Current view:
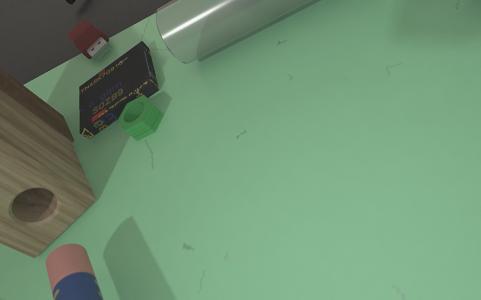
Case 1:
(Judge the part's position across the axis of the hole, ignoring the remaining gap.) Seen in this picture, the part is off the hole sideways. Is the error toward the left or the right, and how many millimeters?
Toward the right, 5.3 mm
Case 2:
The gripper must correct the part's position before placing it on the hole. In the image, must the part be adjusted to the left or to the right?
To the left
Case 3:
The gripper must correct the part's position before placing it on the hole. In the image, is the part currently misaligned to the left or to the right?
To the right
